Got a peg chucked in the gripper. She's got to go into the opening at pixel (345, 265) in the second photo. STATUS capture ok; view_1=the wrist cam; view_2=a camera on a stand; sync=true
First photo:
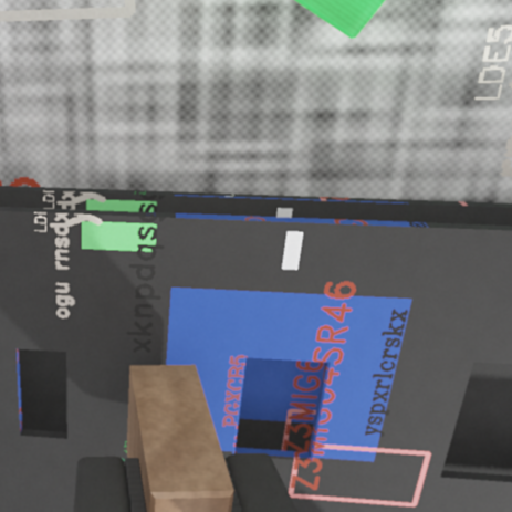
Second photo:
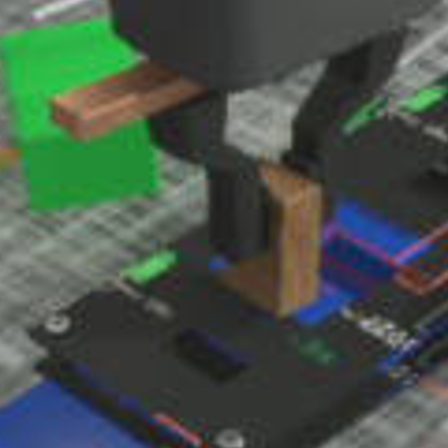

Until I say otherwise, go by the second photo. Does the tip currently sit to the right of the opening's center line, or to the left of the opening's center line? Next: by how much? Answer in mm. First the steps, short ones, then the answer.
Tip at [269, 293], opening at [345, 265]
Gap along the axis ≈ 3.9 mm
Pushed straight in, it lands at [270, 306]
Its miss has a component of 78.0 px left
Scale that way ≈ 4.14 px/mm
Offset = 78.0 / 4.14 = 18.8 mm
So: Left, 18.8 mm

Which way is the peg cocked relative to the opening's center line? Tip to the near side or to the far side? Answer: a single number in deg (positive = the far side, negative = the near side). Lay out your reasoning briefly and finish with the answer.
Tip at [269, 293]
30 mm back along its center line: [272, 183]
If it were straight, that would be at [258, 189]
The difference has a component of 6.1 px to the far side
At about 2.57 px/mm, that's 6.1 / 2.57 = 2.4 mm
Its back end leans asin(2.4 / 30) = 5° that way, so its tip points to the near side
So: -5

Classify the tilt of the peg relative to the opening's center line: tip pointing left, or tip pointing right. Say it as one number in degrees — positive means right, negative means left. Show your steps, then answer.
Tip at [269, 293]
30 mm back along its center line: [272, 183]
If it were straight, that would be at [258, 189]
The difference has a component of 13.8 px right
At about 4.36 px/mm, that's 13.8 / 4.36 = 3.2 mm
Its back end leans asin(3.2 / 30) = 6° that way, so its tip points left
So: -6

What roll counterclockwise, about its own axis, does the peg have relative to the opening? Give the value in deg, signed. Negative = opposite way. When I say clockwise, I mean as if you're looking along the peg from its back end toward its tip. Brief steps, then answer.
Across its tip, its midline runs from [253, 301] to [285, 285]
Matched to the opening, that would run from [253, 301] to [285, 285]
So it's rolled about 0°
So: 0

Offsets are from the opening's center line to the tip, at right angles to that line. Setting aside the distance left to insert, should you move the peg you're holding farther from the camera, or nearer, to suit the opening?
Farther

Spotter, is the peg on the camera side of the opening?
Yes
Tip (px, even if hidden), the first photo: [159, 407]
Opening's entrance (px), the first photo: [279, 410]
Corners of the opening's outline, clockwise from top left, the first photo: [246, 358], [328, 363], [310, 459], [234, 454]
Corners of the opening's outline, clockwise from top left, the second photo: [291, 259], [334, 232], [400, 270], [356, 299]
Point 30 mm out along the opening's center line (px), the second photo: [338, 163]
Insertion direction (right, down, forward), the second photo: [0.06, 0.70, 0.71]
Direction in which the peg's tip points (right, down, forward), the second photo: [-0.04, 0.76, 0.65]
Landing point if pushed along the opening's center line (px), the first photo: [159, 394]
